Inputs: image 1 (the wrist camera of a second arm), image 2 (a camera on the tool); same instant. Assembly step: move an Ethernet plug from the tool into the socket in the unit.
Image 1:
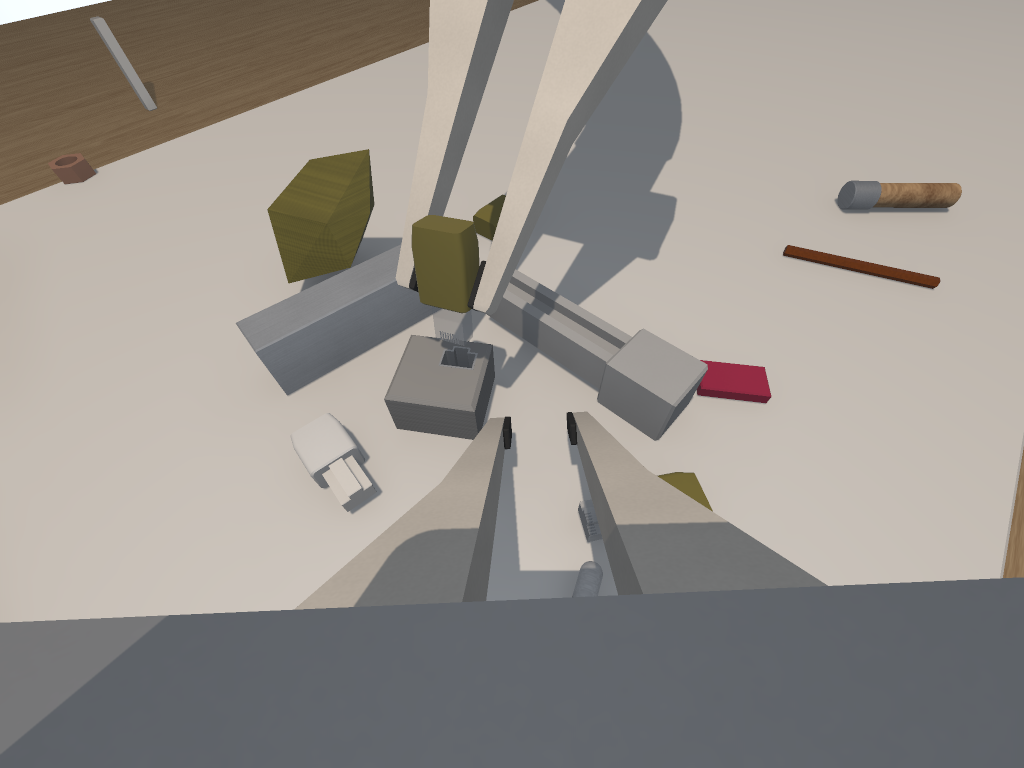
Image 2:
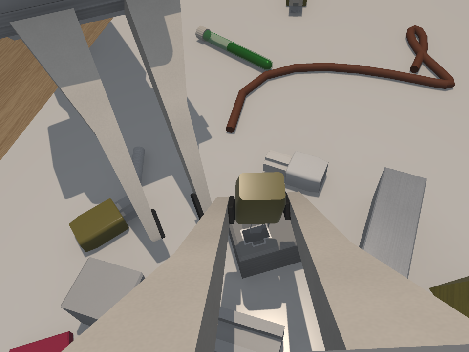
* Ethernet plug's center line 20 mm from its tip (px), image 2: (258, 206)
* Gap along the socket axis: 11.6 mm
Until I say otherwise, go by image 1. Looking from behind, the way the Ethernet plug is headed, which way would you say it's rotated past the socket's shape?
Clockwise.
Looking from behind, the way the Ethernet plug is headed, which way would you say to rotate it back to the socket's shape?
Counterclockwise.
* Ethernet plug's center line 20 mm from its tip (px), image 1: (449, 287)
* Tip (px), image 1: (454, 338)
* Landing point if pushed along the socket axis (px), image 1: (458, 359)
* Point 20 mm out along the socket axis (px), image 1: (451, 321)
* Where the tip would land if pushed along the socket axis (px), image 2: (255, 233)
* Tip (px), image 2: (255, 221)
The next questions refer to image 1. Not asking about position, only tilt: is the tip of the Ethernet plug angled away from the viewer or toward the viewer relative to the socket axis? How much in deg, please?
12° toward
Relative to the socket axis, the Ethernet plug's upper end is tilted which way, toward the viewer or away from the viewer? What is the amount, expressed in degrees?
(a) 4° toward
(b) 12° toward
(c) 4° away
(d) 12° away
d
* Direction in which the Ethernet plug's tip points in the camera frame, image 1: [0.00, 0.75, 0.66]
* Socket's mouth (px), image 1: (458, 359)
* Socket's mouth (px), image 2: (255, 233)
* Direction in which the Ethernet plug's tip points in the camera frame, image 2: [-0.01, 0.42, 0.91]
